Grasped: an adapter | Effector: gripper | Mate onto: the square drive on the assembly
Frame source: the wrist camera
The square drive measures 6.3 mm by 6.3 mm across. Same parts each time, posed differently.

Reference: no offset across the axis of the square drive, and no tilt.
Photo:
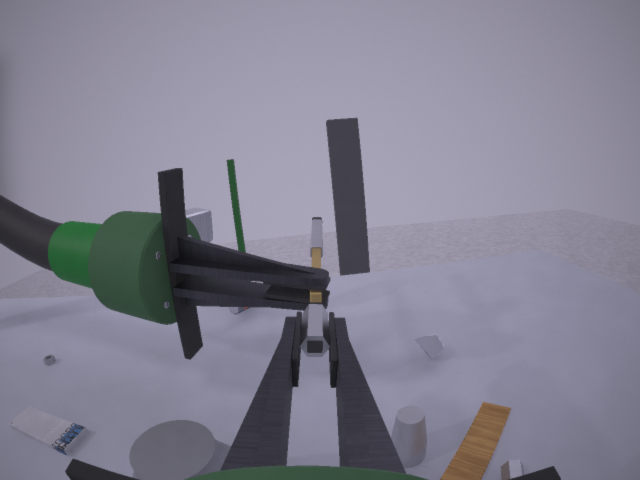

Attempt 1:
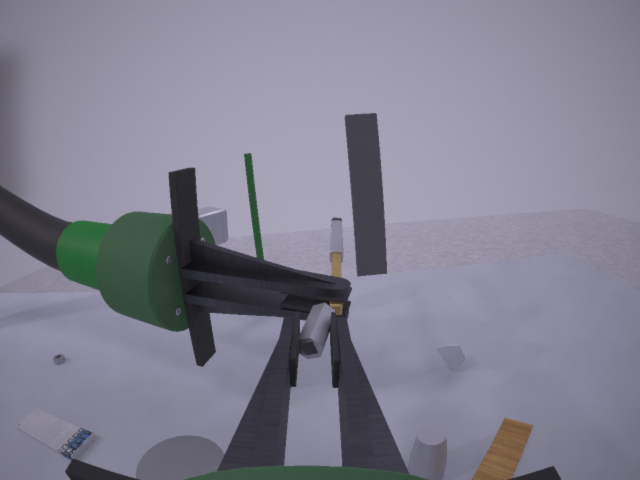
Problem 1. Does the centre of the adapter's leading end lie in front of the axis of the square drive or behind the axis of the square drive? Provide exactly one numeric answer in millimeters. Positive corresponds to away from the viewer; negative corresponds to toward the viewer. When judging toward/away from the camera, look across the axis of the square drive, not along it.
-0.7

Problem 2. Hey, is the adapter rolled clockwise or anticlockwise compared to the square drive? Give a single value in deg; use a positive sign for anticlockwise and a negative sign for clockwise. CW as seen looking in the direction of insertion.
25
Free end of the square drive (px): (335, 310)
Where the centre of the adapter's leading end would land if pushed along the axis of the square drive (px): (323, 308)

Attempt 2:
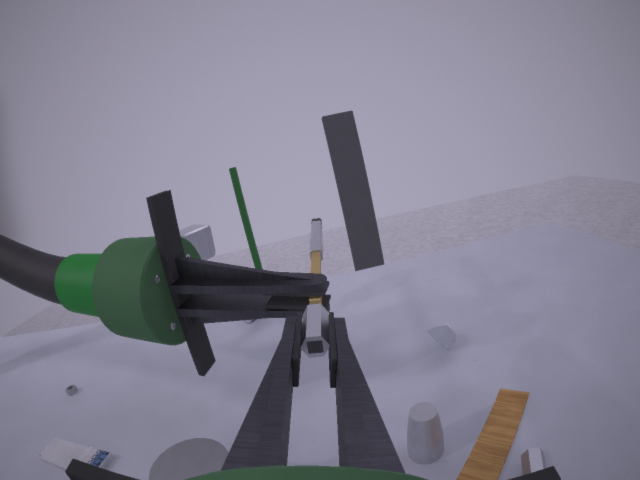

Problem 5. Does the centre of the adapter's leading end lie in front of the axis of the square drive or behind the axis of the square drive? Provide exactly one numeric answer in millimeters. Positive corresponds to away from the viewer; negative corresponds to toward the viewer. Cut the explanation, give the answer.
-2.6

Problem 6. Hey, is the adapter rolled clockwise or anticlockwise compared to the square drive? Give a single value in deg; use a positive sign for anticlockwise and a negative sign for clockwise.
1
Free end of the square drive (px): (315, 304)
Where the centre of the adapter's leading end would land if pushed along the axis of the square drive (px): (315, 300)

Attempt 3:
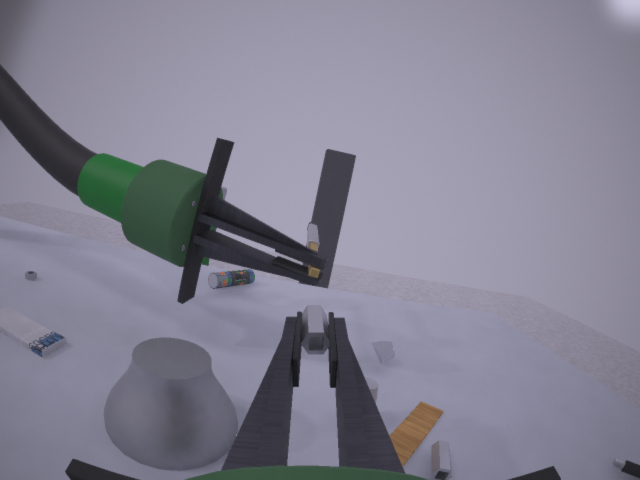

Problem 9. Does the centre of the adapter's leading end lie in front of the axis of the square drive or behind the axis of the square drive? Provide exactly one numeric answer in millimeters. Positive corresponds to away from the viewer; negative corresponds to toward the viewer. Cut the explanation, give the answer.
0.1

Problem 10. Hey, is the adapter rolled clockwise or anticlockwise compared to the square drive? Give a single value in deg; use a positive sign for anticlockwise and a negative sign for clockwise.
18
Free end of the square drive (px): (314, 273)
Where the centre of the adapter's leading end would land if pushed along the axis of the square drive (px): (312, 273)

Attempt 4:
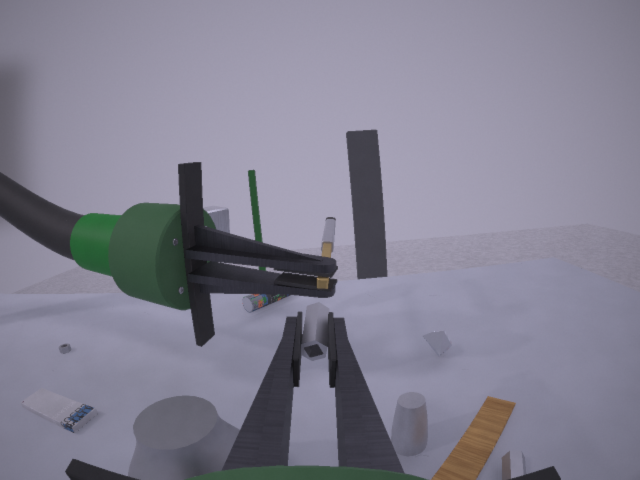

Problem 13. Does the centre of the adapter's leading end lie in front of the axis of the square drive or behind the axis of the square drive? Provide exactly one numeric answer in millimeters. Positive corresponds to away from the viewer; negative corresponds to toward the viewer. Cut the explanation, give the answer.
3.6

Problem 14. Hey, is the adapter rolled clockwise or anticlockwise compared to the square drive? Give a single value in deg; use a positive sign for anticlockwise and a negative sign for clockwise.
24
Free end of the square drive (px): (322, 284)
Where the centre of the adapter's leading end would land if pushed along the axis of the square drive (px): (320, 289)

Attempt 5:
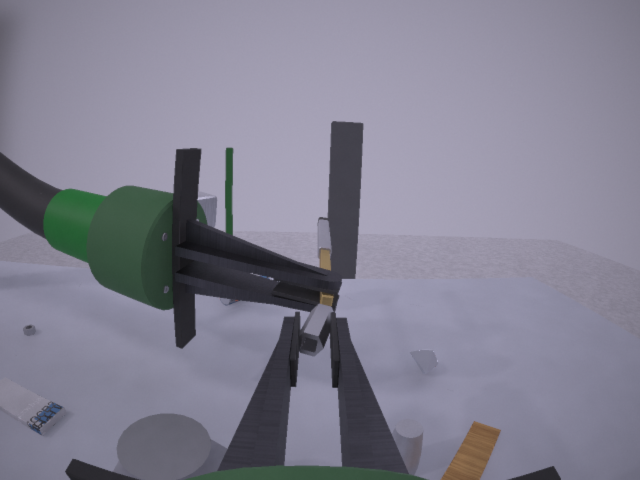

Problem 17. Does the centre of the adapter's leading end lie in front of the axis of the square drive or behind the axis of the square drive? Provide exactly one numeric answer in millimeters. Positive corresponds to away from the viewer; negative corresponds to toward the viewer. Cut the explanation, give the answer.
1.2

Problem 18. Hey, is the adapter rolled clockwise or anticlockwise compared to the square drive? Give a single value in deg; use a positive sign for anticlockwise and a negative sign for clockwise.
-1
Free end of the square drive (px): (326, 301)
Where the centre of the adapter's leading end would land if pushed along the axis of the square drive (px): (323, 303)
